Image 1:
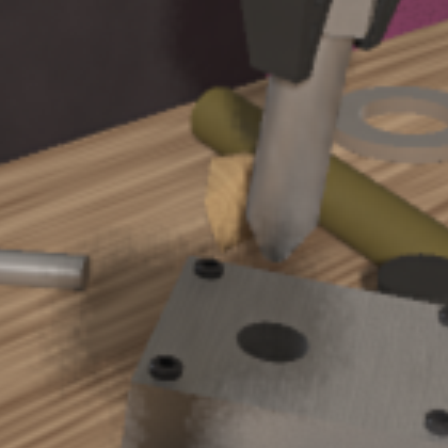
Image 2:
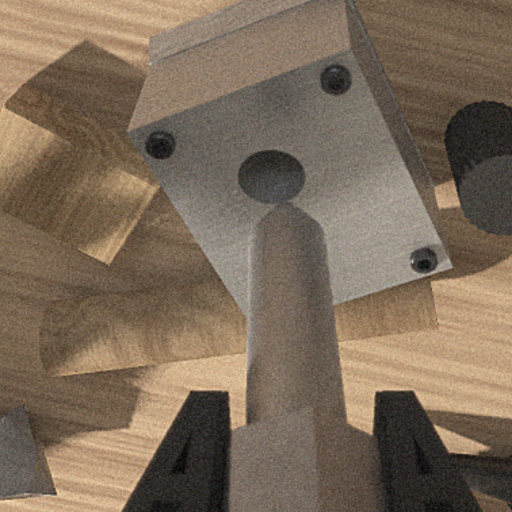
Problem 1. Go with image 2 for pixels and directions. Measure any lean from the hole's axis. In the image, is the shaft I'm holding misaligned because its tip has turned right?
No
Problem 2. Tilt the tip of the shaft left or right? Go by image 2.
Right
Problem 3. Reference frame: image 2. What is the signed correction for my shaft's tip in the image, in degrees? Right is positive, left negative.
3°
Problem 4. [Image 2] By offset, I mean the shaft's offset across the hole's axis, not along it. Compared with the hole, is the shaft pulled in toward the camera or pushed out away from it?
Pulled in
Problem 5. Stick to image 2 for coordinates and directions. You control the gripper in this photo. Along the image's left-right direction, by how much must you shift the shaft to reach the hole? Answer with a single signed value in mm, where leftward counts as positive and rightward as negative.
+3 mm
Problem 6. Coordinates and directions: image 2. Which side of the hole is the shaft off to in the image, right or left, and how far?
Right, 3 mm
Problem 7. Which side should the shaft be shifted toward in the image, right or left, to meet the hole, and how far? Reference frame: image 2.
Left, 3 mm
